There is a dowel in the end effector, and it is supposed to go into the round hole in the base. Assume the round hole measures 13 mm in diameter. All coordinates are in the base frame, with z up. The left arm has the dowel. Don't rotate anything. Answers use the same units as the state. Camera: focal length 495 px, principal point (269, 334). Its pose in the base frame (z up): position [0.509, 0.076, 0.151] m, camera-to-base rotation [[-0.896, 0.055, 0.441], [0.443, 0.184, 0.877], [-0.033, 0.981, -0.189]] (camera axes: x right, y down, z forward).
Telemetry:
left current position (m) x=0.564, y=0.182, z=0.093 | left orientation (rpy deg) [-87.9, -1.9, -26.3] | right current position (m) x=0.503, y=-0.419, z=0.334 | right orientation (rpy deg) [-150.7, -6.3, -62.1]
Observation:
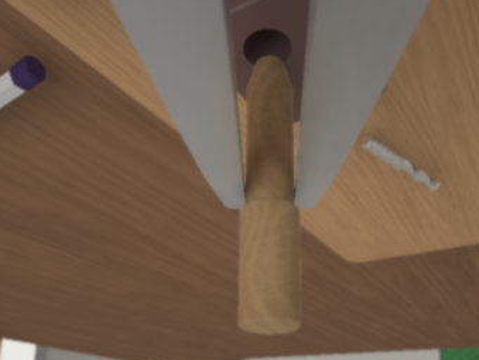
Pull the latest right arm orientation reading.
[-150.7, -6.3, -62.1]
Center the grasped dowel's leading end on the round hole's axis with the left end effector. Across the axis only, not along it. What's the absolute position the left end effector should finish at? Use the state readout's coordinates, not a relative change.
x=0.562, y=0.177, z=0.093
